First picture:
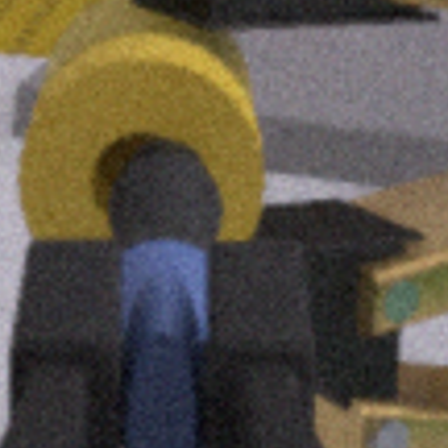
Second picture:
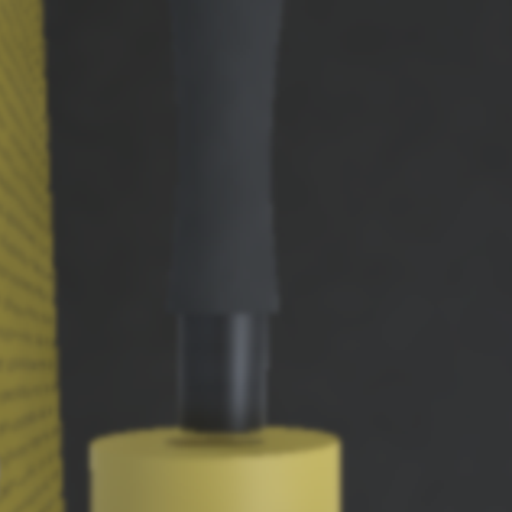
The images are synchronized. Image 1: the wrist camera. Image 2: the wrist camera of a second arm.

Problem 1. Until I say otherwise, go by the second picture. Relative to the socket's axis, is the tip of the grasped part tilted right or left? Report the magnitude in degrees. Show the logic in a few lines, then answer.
Tip at (221, 429)
30 mm back along its center line: (225, 82)
If it were straight, that would be at (217, 82)
The difference has a component of 7.2 px right
At about 11.61 px/mm, that's 7.2 / 11.61 = 0.6 mm
Its back end leans asin(0.6 / 30) = 1° that way, so its tip points left
=> 1 deg left
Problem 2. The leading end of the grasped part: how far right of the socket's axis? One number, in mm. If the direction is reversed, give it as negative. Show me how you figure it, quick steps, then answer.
Tip at (221, 429), socket at (214, 441)
Gap along the axis ≈ 1.3 mm
Pushed straight in, it lands at (221, 444)
Its miss has a component of 7.3 px right
Scale that way ≈ 10.78 px/mm
Offset = 7.3 / 10.78 = 0.7 mm
=> 0.7
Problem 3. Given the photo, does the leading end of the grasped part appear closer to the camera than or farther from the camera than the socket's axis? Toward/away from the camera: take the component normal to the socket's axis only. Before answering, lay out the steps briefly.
The second picture: tip at (221, 429), socket at (214, 441)
The first picture: tip at (165, 181), socket at (141, 181)
Let g be the gap along the axis, d the offset away from the second picture's camera, and s the offset to the right in the second picture
s ≈ 0.7 mm
In the second picture it looks 1.0 mm out along the axis: 0.99 g + 0.12 d = 1.0
In the first picture it looks 2.3 mm across the axis (right is positive): -1.0 d + 0.07 s = 2.3
Solving: g = 1.3 mm, d = -2.3 mm
=> Closer
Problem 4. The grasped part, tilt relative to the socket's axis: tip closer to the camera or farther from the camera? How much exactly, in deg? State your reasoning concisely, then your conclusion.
Tip at (221, 429)
30 mm back along its center line: (225, 82)
If it were straight, that would be at (217, 82)
The difference has a component of 0.2 px farther from the camera
At about 1.74 px/mm, that's 0.2 / 1.74 = 0.1 mm
Its back end leans asin(0.1 / 30) = 0° that way
=> 0 deg
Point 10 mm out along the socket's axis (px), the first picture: (139, 212)
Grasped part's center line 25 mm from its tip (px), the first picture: (164, 258)
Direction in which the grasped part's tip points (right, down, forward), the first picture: [-0.01, -0.05, 1.00]
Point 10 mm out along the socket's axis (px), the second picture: (212, 332)
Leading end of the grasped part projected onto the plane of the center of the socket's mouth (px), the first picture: (165, 177)
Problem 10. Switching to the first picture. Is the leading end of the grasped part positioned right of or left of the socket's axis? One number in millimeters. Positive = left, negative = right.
-2.3
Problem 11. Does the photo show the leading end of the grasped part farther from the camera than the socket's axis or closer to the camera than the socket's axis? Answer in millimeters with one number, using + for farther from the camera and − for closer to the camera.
-0.5
